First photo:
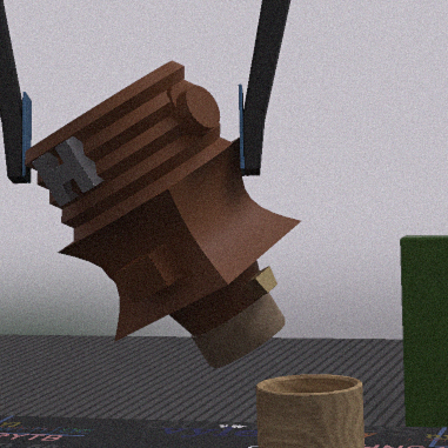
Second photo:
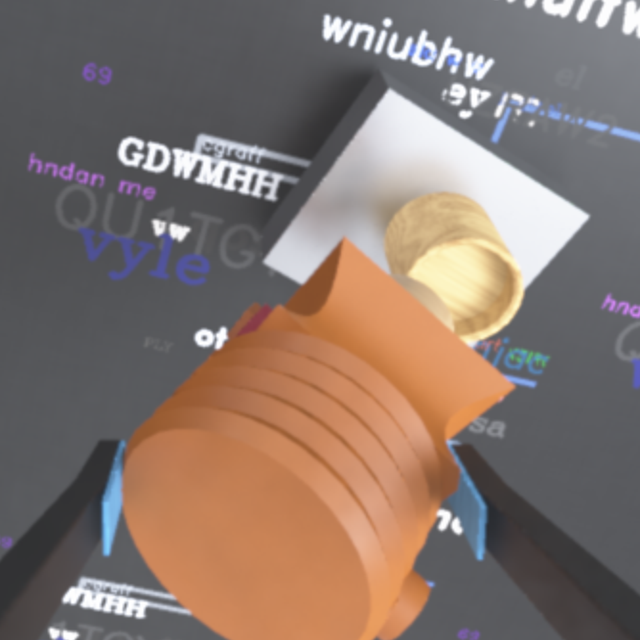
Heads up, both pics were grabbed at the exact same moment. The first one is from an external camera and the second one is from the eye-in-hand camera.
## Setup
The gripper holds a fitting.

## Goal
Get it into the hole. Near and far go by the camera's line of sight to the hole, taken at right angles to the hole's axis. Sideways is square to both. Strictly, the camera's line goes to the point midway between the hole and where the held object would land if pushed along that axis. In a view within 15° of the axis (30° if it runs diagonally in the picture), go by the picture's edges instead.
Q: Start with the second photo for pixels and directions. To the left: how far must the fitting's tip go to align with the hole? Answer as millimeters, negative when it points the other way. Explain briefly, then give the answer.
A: Tip at [403, 319], hole at [462, 293]
Gap along the axis ≈ 12.9 mm
Pushed straight in, it lands at [395, 294]
Its miss has a component of 62.7 px to the left
Scale that way ≈ 3.72 px/mm
Offset = 62.7 / 3.72 = 16.9 mm
Answer: -16.9
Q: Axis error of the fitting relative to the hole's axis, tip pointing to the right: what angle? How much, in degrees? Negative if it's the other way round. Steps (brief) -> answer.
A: Tip at [403, 319]
50 mm back along its center line: [322, 431]
If it were straight, that would be at [443, 445]
The difference has a component of 109.4 px to the left
At about 4.65 px/mm, that's 109.4 / 4.65 = 23.5 mm
Its back end leans asin(23.5 / 50) = 28° that way, so its tip points to the right
Answer: +28
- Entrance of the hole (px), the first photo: [309, 383]
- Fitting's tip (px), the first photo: [249, 344]
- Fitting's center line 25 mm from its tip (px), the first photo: [206, 277]
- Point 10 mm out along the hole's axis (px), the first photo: [307, 352]
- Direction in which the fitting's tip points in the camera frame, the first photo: [0.53, 0.85, 0.07]
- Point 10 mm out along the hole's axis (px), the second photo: [470, 312]
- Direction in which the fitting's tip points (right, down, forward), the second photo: [0.51, -0.41, 0.76]
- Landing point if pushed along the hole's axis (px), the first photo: [250, 385]
